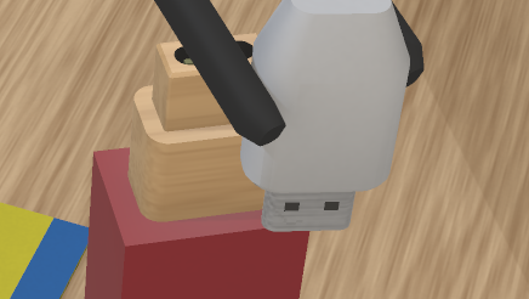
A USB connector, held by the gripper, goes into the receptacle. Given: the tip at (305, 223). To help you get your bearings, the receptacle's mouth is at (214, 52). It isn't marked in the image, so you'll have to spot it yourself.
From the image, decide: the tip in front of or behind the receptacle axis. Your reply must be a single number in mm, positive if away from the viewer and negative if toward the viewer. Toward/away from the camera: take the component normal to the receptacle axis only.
-32.6

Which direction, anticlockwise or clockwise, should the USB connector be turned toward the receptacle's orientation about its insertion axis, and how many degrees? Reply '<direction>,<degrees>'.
anticlockwise,8.4

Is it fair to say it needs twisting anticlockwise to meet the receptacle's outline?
Yes

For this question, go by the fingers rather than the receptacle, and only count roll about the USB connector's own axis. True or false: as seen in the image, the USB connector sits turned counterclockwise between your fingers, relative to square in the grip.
False

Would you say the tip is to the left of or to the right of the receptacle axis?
right

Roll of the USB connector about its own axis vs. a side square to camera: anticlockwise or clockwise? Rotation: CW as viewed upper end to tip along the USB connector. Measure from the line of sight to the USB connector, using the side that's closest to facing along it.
anticlockwise
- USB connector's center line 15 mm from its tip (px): (324, 98)
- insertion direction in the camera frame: [-0.04, 0.81, 0.59]
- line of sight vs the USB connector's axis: 46.9°
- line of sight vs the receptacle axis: 51.7°
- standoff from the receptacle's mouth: 7.3 mm
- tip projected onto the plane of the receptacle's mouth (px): (296, 279)
